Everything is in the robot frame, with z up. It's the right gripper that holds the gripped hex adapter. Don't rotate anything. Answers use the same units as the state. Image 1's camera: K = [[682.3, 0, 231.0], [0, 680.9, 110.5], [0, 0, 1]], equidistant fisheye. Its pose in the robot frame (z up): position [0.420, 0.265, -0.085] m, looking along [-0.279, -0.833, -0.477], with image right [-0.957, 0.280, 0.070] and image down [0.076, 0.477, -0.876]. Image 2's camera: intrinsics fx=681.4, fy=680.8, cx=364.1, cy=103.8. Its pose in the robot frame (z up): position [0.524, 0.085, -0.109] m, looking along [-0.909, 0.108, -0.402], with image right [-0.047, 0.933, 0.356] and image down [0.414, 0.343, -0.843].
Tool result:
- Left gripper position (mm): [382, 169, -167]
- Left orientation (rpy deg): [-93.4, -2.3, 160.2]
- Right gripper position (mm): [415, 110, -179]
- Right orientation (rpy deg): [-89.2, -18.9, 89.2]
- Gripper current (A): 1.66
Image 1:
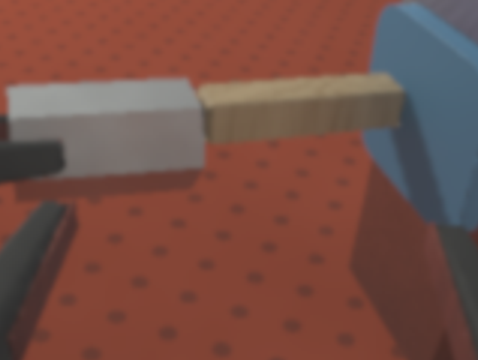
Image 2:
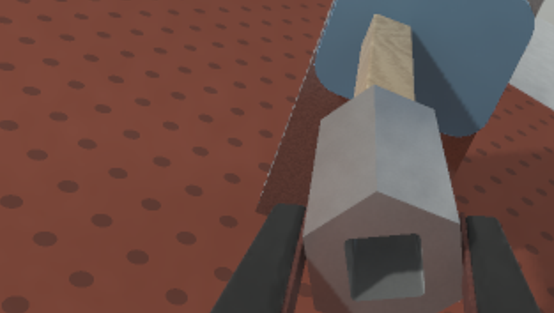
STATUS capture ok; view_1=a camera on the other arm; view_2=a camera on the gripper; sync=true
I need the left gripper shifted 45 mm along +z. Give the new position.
[382, 169, -122]
